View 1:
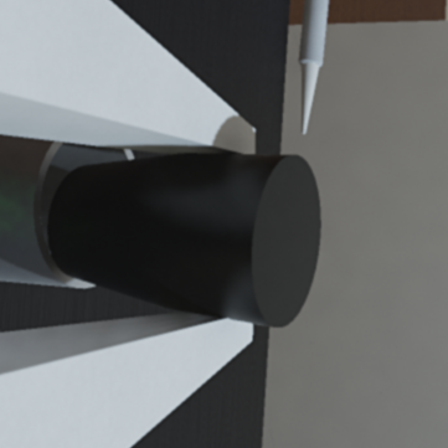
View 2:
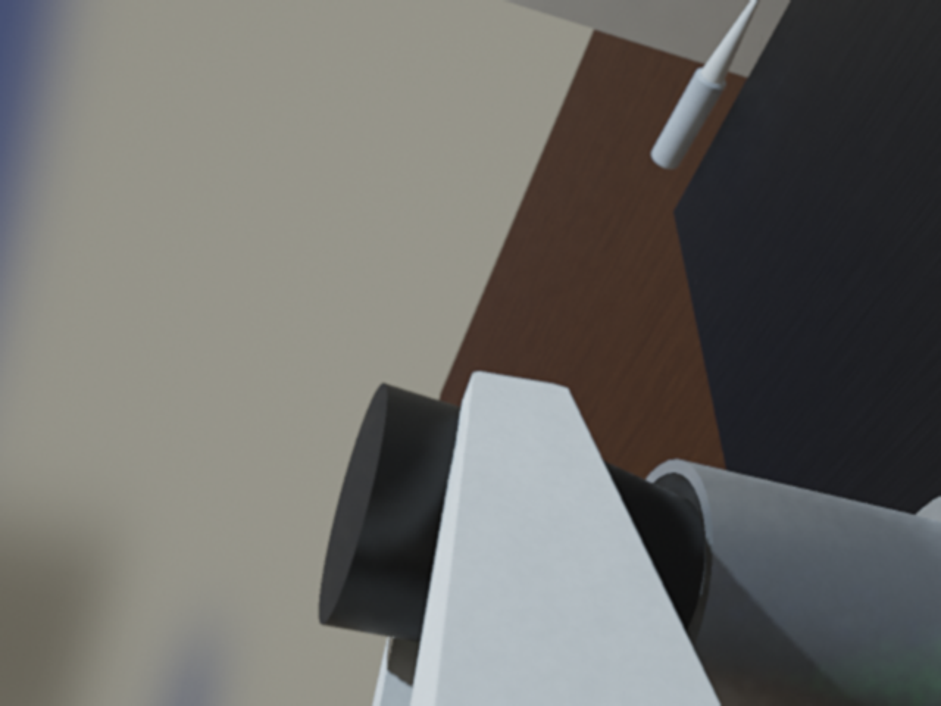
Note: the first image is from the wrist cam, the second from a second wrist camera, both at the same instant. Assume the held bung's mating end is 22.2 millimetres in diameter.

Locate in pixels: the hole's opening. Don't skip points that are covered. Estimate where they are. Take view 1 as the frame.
(91, 203)

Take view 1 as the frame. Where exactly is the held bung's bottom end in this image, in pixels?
(85, 221)

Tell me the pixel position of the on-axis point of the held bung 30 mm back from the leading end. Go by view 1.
(269, 238)

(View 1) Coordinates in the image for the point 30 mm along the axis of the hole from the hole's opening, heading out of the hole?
(272, 212)

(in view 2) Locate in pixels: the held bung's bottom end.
(663, 577)

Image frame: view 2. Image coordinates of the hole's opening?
(654, 578)

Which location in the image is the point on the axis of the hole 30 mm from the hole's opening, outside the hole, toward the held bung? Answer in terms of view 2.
(378, 519)

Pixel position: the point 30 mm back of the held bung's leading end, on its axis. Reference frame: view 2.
(381, 508)

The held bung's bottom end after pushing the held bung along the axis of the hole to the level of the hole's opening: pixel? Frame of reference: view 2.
(667, 578)

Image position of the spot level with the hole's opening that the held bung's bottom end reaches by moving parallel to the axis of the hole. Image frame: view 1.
(82, 221)

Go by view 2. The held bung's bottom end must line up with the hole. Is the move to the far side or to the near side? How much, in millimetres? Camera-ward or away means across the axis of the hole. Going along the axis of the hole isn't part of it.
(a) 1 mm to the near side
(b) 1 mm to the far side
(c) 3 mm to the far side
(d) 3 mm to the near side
c

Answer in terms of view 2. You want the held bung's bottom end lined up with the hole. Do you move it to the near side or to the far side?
far side

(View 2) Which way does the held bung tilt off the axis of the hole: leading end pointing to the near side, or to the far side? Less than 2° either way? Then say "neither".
neither

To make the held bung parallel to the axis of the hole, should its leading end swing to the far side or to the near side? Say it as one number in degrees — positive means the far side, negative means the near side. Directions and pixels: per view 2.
-1
